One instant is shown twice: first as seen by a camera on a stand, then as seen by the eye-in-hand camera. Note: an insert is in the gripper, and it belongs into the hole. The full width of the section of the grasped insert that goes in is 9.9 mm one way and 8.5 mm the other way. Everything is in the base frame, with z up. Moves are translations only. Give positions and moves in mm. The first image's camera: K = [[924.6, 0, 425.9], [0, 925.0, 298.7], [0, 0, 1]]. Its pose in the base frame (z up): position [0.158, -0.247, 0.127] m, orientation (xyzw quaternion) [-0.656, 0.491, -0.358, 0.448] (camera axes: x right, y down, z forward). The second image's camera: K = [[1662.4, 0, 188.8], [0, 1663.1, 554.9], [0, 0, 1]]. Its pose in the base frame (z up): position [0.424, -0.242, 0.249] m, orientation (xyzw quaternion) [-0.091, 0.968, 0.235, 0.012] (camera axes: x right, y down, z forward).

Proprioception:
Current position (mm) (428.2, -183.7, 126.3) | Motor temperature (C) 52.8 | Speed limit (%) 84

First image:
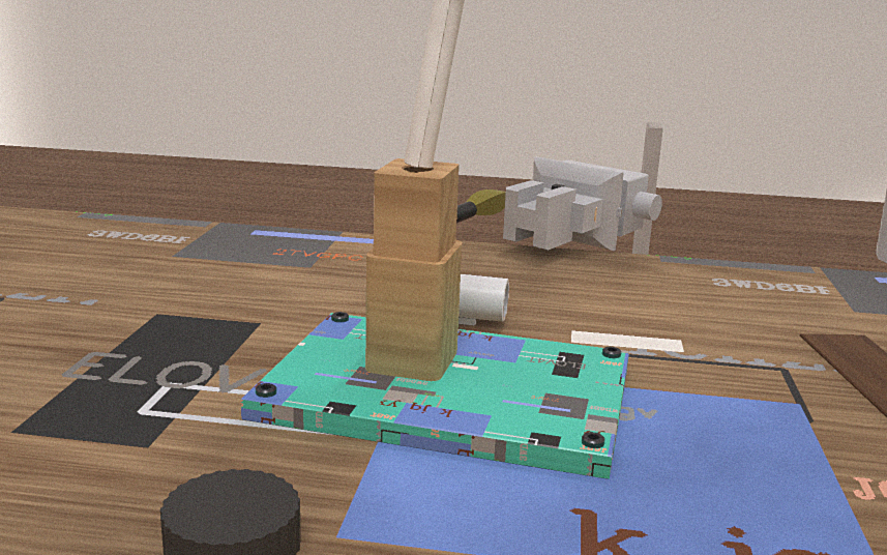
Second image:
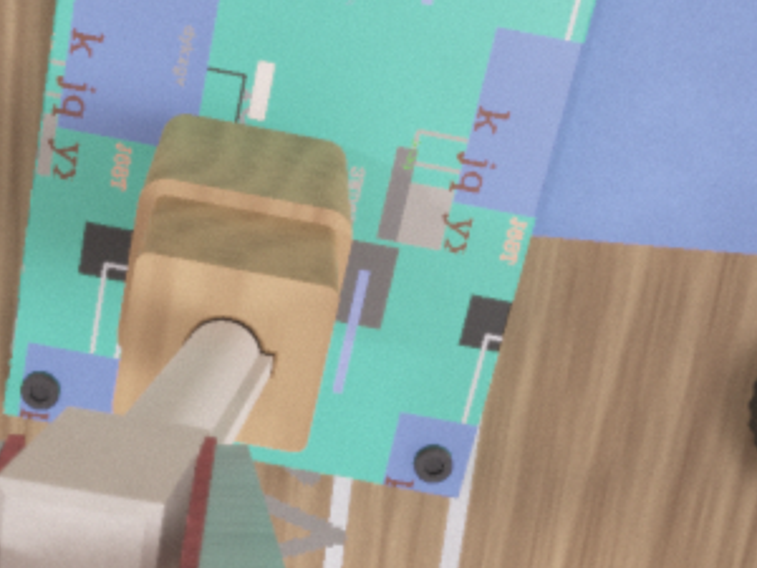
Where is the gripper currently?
(428.2, -183.7, 126.3)
